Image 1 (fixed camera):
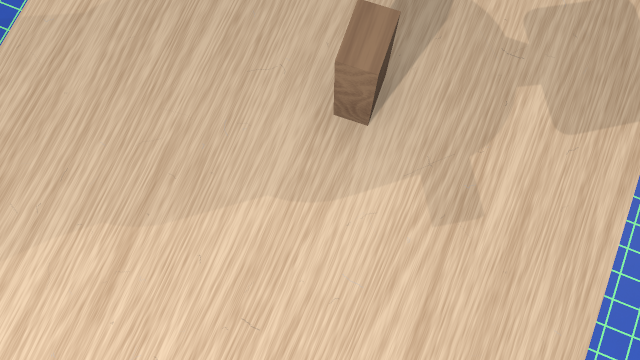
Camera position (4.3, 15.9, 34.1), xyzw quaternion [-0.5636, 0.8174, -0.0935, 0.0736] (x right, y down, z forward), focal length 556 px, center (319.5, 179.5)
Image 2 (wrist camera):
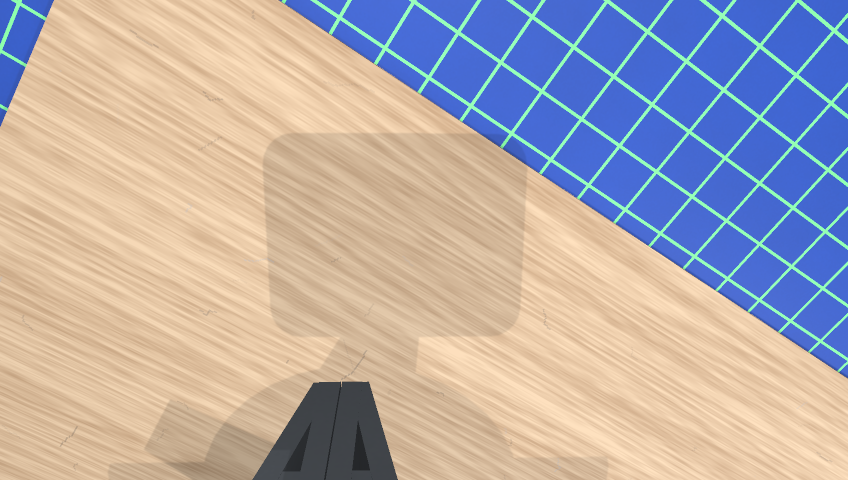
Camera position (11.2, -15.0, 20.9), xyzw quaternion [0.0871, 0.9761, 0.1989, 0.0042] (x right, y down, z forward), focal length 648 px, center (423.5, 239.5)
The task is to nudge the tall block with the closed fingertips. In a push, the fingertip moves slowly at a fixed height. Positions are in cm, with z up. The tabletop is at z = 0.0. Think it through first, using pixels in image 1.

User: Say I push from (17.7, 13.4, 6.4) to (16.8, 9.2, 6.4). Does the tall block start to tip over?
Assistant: Center of mass: (363, 68)
Path: (284, 59) to (361, 49)
The push is 6.4 cm up, and the edge of the base is 1.4 cm past the center of mass.
Tipping takes table friction over about 0.2, and most tables have more.
Answer: Yes
